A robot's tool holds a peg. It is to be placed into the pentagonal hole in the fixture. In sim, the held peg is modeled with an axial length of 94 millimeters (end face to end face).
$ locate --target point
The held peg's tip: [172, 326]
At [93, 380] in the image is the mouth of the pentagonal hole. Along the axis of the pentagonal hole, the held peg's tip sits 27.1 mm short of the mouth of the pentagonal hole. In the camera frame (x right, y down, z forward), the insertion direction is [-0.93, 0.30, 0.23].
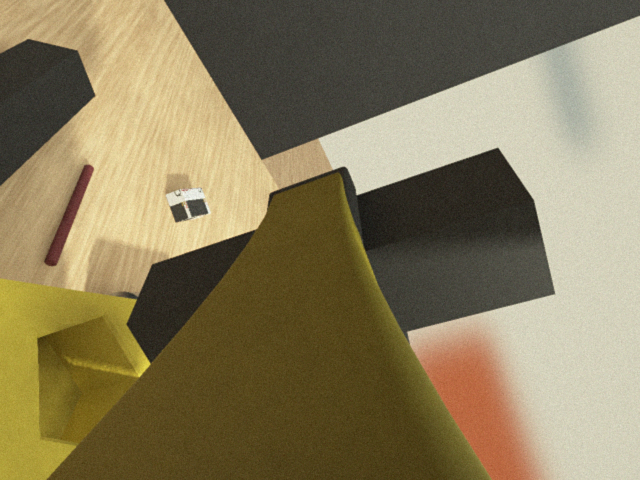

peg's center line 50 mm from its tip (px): [341, 276]
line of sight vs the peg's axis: 55.8°
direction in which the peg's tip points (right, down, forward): [-0.93, 0.30, 0.23]
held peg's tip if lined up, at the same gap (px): [174, 357]
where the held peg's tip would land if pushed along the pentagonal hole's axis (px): [93, 350]
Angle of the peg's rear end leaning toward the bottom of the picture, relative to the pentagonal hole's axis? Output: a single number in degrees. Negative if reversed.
0.3
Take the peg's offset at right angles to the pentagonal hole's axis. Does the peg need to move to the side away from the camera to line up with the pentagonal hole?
No
